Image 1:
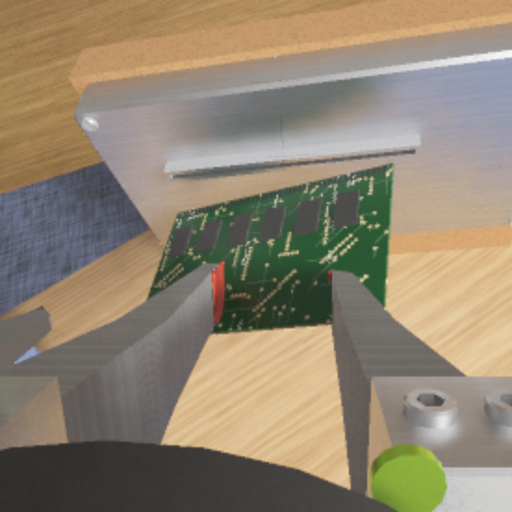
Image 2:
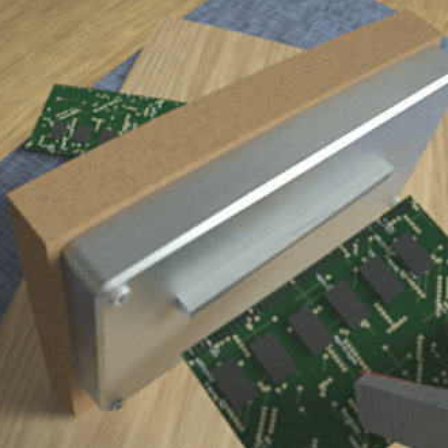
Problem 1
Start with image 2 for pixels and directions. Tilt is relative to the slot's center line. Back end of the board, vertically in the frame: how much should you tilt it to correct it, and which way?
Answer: 5.6°, up
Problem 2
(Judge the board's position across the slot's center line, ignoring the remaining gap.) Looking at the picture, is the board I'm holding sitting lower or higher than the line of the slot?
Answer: lower
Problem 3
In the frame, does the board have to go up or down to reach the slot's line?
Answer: It has to go up in the frame.
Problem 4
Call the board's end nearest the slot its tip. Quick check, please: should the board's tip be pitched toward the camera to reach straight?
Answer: Yes
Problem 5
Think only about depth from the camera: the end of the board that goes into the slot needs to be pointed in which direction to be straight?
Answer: Toward the camera
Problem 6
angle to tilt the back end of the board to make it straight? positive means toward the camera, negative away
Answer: -3.3°
